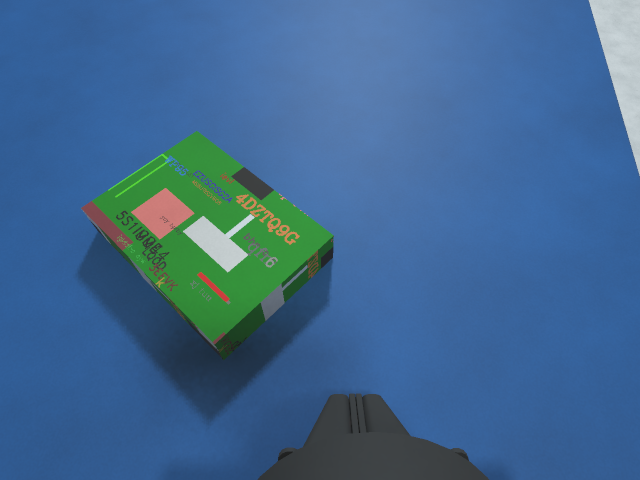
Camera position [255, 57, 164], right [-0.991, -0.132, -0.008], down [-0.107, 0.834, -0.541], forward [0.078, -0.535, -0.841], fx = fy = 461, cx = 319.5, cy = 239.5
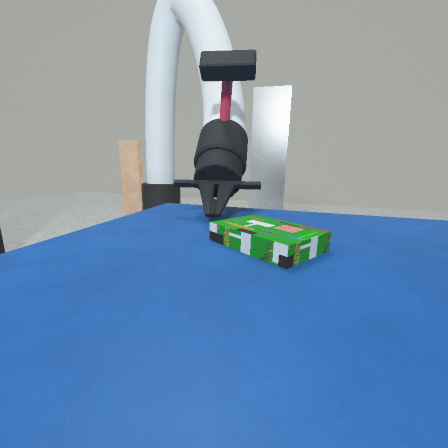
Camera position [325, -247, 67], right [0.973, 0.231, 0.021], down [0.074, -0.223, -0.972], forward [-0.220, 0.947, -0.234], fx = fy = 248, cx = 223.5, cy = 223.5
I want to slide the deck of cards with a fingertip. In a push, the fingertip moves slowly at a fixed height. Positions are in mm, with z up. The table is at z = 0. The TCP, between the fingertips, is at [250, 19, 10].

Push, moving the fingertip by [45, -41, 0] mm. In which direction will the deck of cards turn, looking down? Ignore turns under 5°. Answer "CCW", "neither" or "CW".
neither

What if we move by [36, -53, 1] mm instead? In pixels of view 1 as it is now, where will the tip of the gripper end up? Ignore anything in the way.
[276, 250]
